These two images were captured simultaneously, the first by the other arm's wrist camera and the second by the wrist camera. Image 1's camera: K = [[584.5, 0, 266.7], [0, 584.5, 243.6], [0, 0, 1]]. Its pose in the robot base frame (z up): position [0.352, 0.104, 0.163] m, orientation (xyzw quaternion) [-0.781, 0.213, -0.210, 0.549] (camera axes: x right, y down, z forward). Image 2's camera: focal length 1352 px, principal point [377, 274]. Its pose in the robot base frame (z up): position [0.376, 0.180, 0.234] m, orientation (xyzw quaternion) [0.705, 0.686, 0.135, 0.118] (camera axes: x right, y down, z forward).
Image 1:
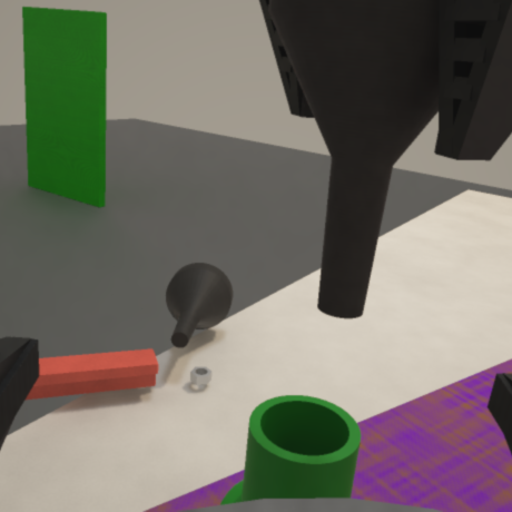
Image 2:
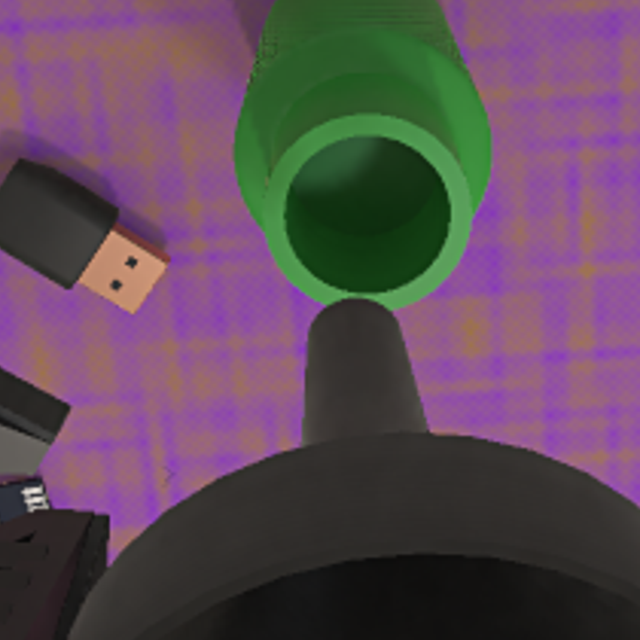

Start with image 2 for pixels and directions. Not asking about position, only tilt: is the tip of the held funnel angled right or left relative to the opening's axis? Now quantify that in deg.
1.8° left
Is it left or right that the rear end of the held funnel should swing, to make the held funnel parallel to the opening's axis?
left
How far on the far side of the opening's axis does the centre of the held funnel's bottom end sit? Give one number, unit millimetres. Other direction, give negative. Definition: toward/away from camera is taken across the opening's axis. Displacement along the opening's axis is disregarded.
3.4
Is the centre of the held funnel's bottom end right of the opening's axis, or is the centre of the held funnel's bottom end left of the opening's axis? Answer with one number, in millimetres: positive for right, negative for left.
-1.9
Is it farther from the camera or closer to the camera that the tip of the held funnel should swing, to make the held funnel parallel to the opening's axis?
farther
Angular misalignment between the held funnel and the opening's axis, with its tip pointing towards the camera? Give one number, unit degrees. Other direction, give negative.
2.0
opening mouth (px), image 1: [304, 426]
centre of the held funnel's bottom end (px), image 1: [340, 309]
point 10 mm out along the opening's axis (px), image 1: [310, 384]
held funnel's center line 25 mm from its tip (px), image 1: [358, 184]
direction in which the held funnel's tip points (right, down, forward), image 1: [-0.11, 0.96, 0.27]
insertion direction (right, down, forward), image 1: [-0.09, 0.95, 0.31]
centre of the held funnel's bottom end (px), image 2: [354, 341]
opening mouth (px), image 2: [367, 216]
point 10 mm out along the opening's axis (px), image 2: [369, 246]
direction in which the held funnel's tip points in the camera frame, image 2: [-0.06, -0.38, 0.92]
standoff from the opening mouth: 27.1 mm
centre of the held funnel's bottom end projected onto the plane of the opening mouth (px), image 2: [351, 245]
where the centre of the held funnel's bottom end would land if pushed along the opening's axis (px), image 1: [323, 426]
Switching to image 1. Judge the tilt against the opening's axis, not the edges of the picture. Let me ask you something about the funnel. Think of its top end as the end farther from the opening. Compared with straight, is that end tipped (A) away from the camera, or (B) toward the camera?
A
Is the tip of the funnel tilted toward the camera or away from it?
toward
